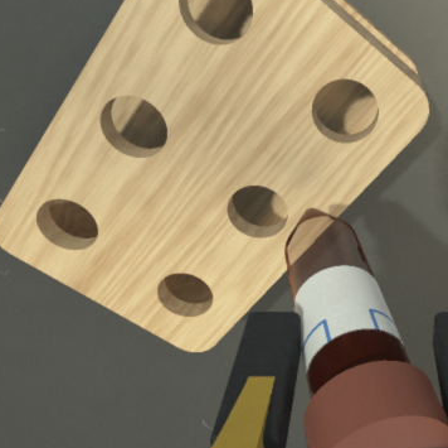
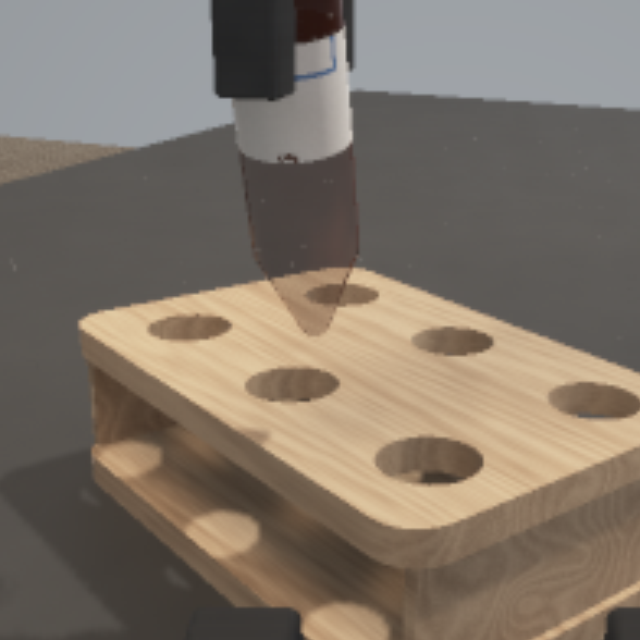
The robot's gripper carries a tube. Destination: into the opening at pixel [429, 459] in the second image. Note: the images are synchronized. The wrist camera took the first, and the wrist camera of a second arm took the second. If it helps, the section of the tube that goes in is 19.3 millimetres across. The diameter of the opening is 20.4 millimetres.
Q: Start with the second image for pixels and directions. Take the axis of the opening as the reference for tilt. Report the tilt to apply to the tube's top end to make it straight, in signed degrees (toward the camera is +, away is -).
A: -13.8°
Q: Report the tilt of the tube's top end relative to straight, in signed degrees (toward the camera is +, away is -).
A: +13.8°
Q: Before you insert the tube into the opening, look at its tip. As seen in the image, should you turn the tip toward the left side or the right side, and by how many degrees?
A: The left side, 3.5 degrees
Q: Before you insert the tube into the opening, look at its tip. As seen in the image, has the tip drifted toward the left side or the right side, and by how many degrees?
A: The right side, 3.5 degrees
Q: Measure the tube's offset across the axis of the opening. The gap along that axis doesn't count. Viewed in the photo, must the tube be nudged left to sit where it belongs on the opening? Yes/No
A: No
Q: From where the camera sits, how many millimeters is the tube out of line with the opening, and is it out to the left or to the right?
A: 22 mm, to the left
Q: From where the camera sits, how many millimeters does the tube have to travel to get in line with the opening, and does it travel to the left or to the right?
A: 22 mm, to the right
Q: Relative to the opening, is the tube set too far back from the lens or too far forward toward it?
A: Too far back from the lens, 14 mm.
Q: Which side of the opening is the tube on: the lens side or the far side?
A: the far side
